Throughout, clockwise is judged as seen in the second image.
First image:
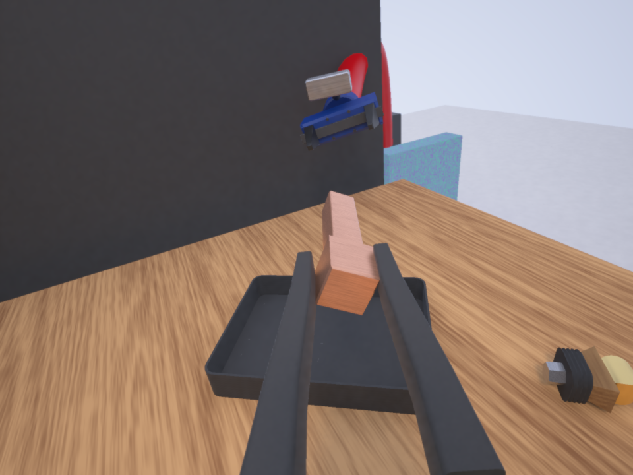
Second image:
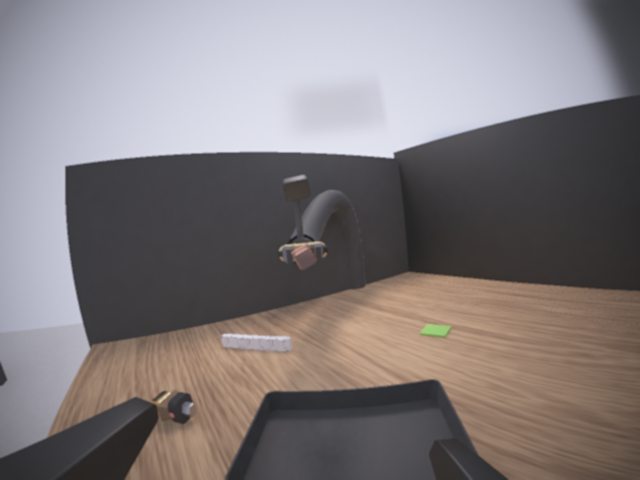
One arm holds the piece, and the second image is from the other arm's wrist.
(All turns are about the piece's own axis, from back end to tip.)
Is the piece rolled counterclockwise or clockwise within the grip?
Counterclockwise
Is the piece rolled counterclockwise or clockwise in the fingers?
Counterclockwise
